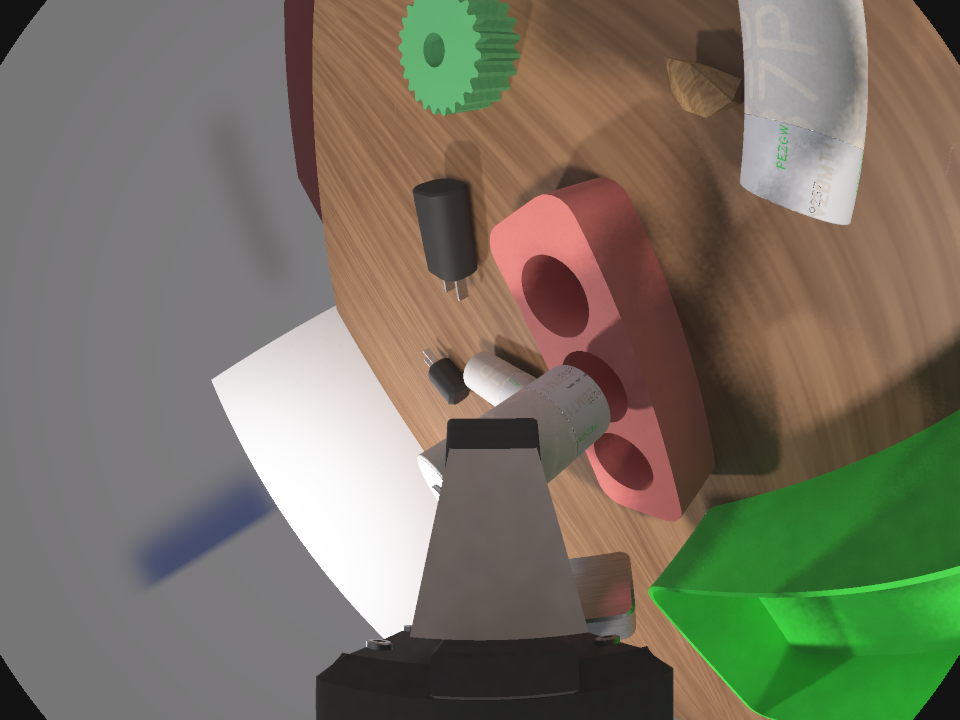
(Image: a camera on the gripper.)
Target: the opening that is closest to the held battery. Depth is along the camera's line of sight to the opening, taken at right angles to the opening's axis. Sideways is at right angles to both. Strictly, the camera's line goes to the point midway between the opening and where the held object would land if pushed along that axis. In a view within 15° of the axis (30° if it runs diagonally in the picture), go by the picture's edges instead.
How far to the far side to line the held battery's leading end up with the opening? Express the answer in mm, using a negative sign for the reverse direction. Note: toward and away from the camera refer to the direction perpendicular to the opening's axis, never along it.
4
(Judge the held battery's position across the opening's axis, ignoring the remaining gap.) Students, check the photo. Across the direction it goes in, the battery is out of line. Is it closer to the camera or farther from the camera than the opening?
Closer
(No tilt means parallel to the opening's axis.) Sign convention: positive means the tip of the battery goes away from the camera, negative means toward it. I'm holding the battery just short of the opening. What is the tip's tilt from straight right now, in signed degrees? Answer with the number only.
5
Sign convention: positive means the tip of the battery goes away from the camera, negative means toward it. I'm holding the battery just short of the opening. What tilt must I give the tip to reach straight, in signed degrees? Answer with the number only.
-5
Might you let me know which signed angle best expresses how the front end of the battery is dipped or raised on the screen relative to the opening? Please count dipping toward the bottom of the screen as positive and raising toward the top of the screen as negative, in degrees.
+2°
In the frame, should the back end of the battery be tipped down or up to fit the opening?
down
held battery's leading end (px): [577, 401]
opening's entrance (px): [593, 388]
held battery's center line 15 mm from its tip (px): [544, 427]
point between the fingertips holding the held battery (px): [490, 456]
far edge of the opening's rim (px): [576, 402]
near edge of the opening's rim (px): [613, 370]
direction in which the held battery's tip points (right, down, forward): [0.78, -0.44, 0.45]
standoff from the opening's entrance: 10 mm
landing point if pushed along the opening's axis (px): [597, 383]
